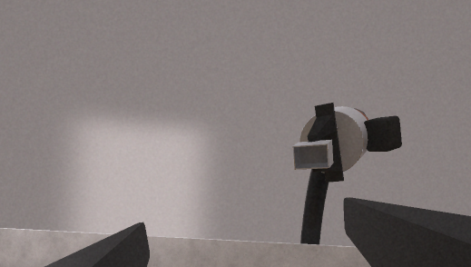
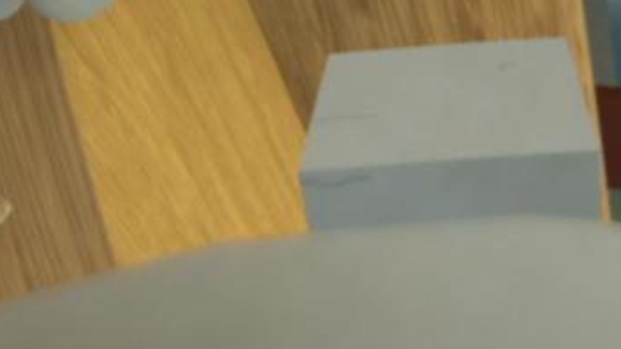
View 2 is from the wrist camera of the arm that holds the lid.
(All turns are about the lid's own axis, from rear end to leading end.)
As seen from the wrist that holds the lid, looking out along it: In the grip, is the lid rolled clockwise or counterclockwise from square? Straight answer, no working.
Counterclockwise
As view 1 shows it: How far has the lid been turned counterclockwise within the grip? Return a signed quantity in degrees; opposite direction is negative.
-5
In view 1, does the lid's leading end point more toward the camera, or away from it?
Toward
